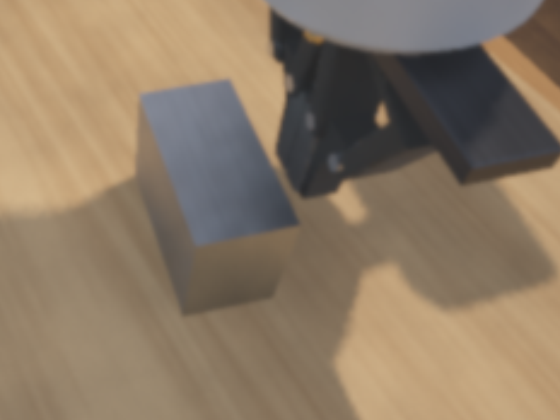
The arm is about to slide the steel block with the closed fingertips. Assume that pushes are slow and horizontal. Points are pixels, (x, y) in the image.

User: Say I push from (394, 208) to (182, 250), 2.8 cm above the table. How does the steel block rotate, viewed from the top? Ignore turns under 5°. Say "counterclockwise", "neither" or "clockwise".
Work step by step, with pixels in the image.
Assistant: In the image, it goes mostly left.
The center of mass is at (206, 196). Projected to the push's height, it's at (210, 173).
The push's line passes below the center of mass.
Pushing left, below the center of mass, turns it clockwise.
Answer: clockwise
